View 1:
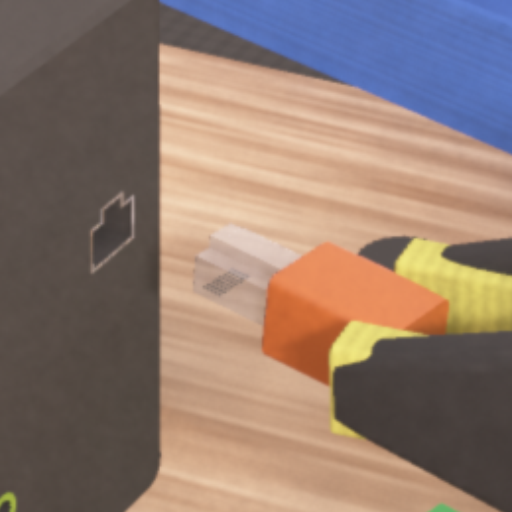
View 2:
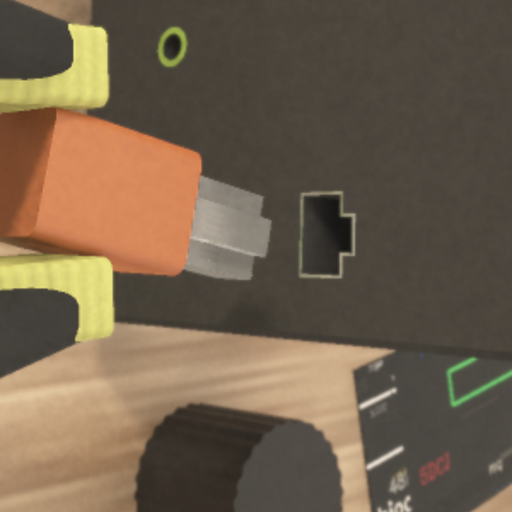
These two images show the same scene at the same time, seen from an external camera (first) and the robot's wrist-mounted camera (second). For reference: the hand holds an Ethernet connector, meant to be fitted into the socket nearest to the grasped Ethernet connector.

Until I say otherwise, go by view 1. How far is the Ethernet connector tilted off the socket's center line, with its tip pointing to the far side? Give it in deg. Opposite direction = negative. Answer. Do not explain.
5.3

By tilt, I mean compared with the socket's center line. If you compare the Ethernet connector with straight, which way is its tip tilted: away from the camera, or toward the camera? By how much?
Away from the camera, 5.3 degrees

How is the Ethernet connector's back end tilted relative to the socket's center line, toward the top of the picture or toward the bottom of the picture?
down

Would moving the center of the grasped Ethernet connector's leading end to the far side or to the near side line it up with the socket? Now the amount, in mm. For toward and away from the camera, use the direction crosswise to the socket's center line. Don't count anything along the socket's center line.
1.0 mm to the near side

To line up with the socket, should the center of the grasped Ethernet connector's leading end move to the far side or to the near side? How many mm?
1.0 mm to the near side

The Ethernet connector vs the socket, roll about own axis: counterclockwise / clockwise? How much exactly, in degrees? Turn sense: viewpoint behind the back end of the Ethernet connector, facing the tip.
1.2° clockwise
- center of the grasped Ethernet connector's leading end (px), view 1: (216, 258)
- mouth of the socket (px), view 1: (112, 234)
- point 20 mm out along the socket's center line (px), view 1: (224, 267)
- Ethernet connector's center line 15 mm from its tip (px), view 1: (293, 296)
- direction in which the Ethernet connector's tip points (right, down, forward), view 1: [-0.82, -0.38, 0.43]
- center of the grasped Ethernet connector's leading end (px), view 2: (241, 238)
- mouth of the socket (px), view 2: (321, 234)
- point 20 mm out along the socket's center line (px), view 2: (229, 227)
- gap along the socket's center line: 17.8 mm
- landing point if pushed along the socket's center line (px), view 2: (321, 243)
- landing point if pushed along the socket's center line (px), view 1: (117, 229)
